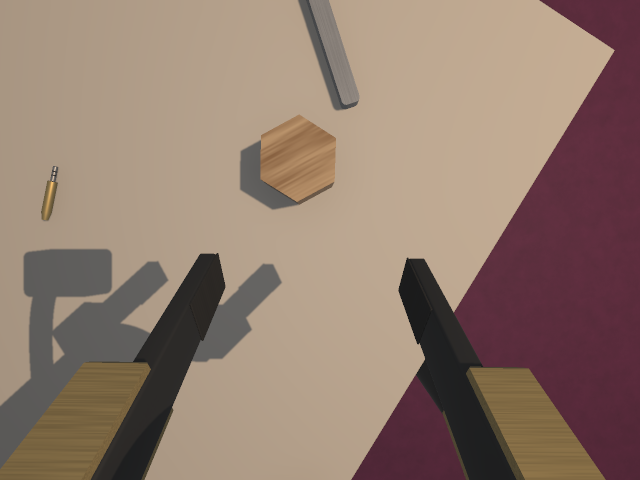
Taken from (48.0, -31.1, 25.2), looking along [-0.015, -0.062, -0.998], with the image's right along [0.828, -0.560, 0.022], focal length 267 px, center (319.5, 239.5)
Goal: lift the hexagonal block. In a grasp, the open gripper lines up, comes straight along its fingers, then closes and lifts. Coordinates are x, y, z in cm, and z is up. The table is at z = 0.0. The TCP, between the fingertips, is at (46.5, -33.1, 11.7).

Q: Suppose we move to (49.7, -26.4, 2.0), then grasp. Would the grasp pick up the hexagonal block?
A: Yes.
